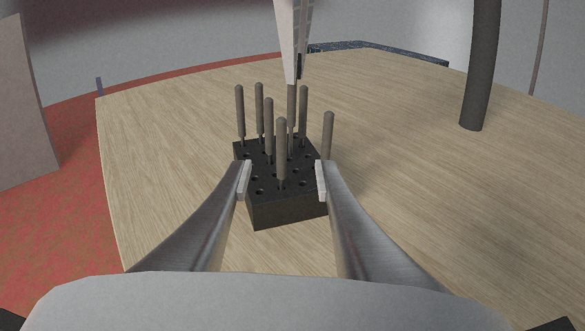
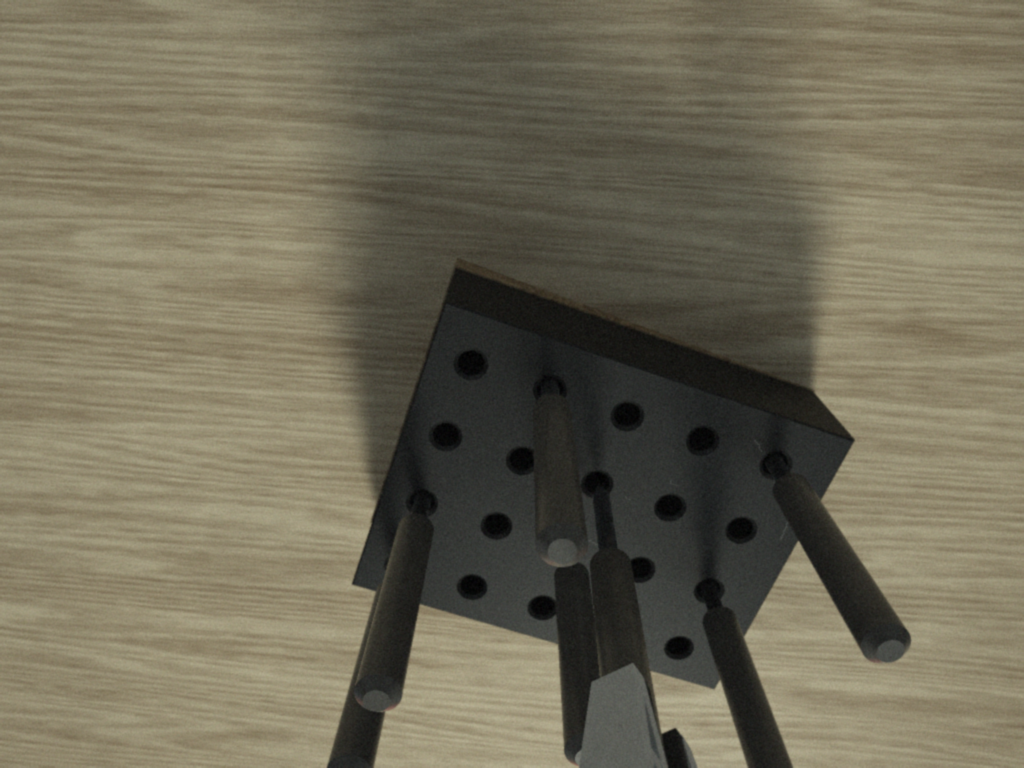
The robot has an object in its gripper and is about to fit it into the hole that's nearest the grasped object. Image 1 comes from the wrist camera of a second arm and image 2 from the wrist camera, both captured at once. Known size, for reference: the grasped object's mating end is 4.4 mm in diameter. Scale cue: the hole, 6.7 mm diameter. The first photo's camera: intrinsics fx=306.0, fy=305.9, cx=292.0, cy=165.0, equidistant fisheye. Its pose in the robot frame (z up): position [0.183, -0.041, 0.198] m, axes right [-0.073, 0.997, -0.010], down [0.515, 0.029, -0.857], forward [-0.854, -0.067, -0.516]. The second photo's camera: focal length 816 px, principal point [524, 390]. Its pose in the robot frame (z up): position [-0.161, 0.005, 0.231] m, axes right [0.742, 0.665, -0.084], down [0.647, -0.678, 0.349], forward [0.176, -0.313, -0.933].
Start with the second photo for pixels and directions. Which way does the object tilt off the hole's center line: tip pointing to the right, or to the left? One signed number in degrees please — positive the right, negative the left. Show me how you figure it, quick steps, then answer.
Tip at [599, 484]
50 mm back along its center line: [614, 598]
If it were straight, that would be at [620, 604]
The difference has a component of 4.5 px to the left
At about 4.94 px/mm, that's 4.5 / 4.94 = 0.9 mm
Its rear end leans asin(0.9 / 50) = 1° that way, so its tip points to the right
=> 1
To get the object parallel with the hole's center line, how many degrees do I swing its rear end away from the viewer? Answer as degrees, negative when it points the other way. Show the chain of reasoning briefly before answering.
If it were straight, the object would be seen about 29° from end-on
It's seen about 28° from end-on
Its rear end leans 29 - 28 = 1° toward the viewer, so its tip points away from the viewer
=> 1
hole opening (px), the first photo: [289, 159]
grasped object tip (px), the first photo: [290, 157]
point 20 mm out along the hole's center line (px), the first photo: [289, 142]
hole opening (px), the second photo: [597, 484]
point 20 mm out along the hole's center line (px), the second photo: [604, 524]
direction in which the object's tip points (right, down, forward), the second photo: [0.02, -0.35, 0.94]
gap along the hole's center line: 1.6 mm
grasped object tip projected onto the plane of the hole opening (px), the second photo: [598, 481]
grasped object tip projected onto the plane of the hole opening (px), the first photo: [290, 159]
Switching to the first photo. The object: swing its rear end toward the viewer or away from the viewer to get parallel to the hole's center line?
toward
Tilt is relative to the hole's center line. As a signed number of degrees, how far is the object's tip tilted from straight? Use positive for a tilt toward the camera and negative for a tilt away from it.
+2°
